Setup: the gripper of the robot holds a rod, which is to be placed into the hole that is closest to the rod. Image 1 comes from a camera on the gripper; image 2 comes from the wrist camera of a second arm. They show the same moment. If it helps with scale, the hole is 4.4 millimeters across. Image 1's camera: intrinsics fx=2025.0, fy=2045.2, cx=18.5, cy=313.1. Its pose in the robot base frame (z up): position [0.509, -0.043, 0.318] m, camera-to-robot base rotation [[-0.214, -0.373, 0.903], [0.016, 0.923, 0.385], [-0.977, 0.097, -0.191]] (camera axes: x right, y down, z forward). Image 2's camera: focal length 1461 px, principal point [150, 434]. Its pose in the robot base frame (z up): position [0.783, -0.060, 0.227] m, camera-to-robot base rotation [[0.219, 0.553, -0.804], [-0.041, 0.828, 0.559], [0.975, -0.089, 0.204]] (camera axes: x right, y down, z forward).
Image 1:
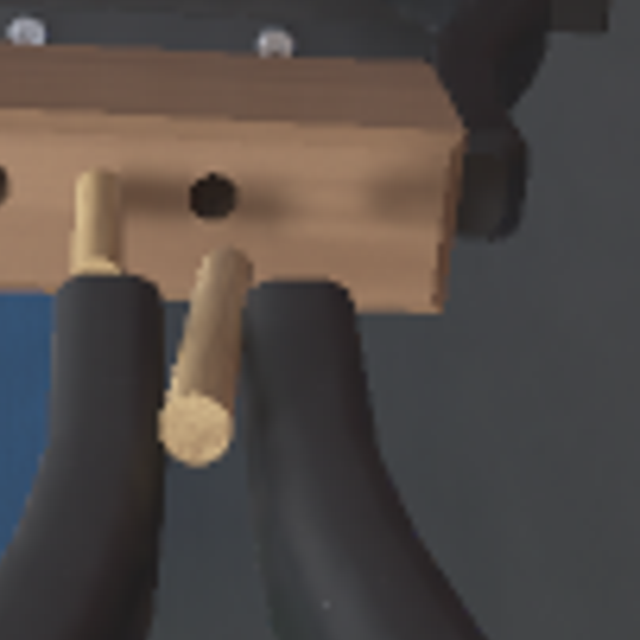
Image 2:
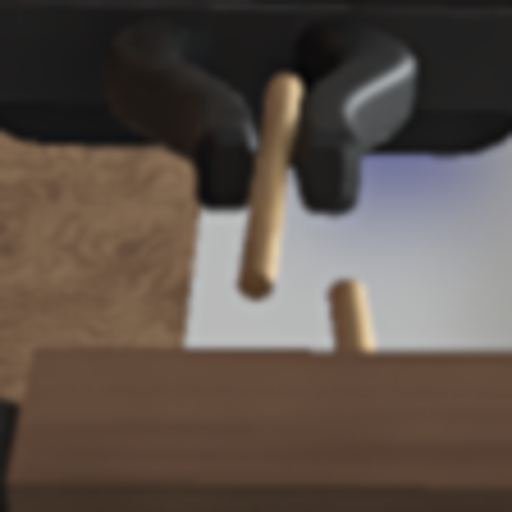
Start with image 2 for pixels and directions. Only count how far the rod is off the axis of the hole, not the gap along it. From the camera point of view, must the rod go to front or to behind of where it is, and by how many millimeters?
To behind, 1 mm
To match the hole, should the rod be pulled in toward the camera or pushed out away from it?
Pushed out
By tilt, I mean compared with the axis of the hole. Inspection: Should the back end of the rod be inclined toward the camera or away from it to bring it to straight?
The back end should be inclined 9° away from the camera.
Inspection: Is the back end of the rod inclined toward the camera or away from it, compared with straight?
The back end is inclined 9° toward the camera.
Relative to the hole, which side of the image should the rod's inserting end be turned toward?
Right
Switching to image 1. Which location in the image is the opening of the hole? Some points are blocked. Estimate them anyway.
[213, 198]
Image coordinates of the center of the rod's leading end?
[227, 272]
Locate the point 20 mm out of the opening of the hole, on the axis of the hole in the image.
[225, 283]
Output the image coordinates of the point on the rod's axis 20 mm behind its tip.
[214, 335]
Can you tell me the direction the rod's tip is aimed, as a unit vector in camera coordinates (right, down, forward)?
[0.14, -0.23, 0.96]
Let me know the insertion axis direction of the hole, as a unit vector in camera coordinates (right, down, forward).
[0.04, -0.38, 0.92]
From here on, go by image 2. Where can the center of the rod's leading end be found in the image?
[254, 286]
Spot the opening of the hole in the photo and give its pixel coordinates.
[259, 399]
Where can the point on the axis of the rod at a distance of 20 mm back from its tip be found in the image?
[269, 184]
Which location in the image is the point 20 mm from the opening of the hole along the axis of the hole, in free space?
[254, 300]
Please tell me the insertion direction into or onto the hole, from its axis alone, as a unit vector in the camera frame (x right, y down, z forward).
[-0.04, 0.56, -0.83]
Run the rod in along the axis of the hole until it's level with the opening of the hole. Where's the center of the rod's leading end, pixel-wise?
[259, 388]
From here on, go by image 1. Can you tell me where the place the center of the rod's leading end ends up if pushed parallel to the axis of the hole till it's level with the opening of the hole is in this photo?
[214, 184]
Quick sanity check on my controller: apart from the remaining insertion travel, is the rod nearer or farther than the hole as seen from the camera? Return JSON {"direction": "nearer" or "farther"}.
{"direction": "nearer"}
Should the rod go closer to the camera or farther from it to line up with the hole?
Farther
